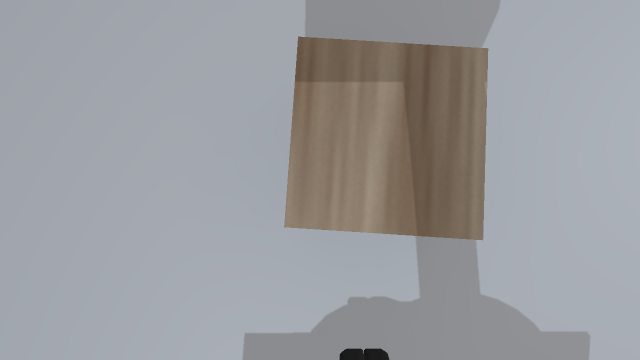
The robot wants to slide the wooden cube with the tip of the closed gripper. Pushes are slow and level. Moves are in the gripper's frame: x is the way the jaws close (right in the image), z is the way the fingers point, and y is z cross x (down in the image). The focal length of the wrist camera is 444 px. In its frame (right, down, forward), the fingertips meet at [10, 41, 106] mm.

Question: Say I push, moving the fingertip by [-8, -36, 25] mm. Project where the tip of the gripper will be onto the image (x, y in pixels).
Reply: [329, 172]

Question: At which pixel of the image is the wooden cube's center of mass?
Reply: [376, 152]

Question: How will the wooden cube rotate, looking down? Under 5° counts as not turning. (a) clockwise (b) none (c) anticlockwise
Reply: a
